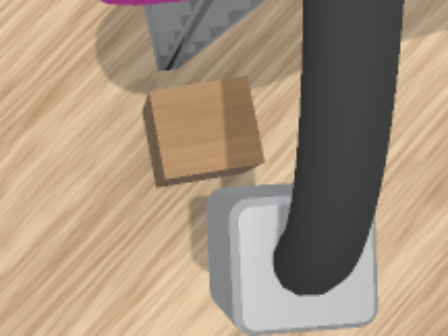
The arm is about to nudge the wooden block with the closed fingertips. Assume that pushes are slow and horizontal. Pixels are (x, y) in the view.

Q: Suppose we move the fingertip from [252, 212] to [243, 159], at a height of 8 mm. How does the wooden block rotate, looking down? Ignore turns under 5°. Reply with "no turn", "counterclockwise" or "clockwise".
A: counterclockwise
